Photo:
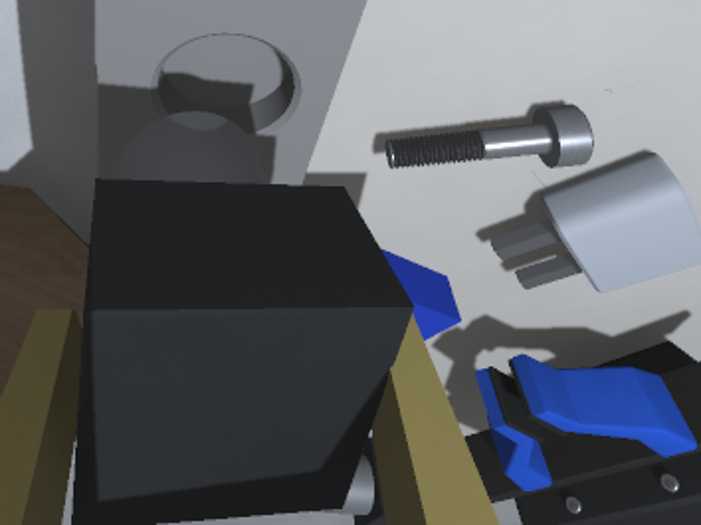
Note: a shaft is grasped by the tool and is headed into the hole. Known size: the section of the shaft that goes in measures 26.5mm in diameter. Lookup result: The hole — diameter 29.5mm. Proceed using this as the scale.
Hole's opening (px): (226,94)
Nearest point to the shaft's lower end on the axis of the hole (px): (226,157)

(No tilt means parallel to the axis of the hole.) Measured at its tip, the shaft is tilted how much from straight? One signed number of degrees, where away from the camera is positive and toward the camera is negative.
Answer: +17°

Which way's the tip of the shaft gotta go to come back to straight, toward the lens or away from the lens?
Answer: Toward
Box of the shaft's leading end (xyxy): [129, 115, 246, 215]
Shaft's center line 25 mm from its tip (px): (204,256)
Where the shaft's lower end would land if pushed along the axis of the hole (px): (192,104)

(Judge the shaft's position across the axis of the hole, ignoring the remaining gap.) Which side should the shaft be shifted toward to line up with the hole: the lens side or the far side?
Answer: the lens side

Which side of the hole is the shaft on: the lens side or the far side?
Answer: the far side
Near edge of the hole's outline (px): (229,38)
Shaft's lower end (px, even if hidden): (189,167)
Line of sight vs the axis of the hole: 42°
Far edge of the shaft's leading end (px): (190,215)
